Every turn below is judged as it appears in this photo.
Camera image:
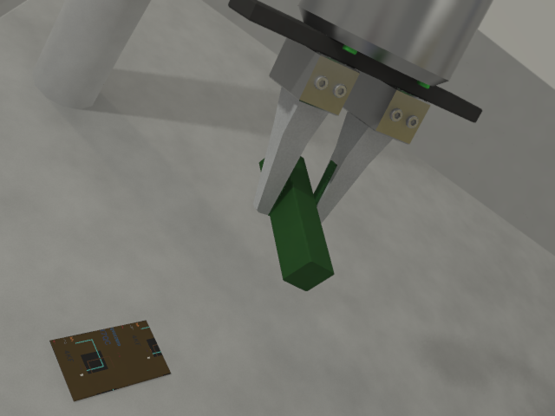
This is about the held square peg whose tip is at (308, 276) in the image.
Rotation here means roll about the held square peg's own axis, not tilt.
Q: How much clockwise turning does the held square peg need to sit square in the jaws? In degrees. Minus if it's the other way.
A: -14
